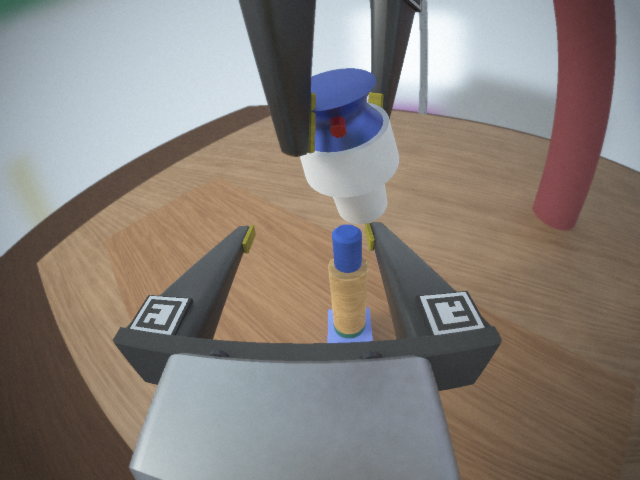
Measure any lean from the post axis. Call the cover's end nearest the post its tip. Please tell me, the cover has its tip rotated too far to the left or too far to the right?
Too far to the right.
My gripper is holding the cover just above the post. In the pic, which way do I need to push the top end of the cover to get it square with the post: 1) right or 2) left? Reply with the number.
1
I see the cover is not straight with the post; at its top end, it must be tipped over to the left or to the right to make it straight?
It must be tipped to the right.
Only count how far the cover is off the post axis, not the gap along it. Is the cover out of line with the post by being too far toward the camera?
Yes
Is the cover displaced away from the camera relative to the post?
No
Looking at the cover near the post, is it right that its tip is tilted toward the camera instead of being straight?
No
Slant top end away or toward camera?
away
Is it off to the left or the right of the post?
right
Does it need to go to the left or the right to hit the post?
left
